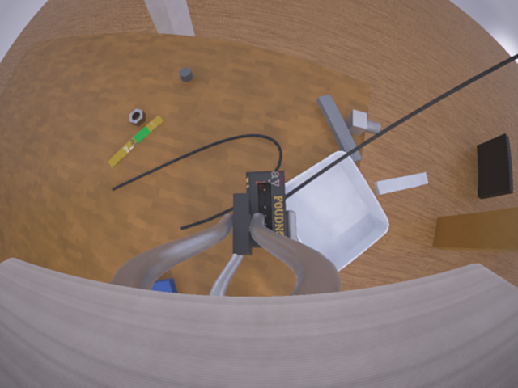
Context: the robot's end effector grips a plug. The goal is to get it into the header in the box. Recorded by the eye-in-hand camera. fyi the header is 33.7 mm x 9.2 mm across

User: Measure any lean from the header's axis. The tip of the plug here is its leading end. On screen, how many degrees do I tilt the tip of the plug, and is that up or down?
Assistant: 12°, up

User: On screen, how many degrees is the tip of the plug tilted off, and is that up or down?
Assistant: 12°, down

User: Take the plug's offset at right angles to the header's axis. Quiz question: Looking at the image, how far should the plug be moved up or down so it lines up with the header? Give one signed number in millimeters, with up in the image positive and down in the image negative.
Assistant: +17 mm

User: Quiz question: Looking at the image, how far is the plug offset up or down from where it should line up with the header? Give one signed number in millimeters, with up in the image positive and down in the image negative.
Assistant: -17 mm
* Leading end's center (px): (245, 231)
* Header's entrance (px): (265, 206)
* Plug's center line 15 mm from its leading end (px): (243, 226)
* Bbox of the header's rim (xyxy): [257, 182, 272, 231]
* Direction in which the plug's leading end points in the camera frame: [0.04, 0.33, 0.94]
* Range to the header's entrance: 15.6 cm

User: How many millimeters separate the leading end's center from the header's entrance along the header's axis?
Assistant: Unclear from nearly end-on: roughly 0 to 12 mm. A look from the side would settle it.
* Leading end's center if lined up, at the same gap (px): (264, 206)
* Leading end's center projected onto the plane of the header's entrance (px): (246, 230)
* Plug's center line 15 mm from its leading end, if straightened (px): (241, 232)
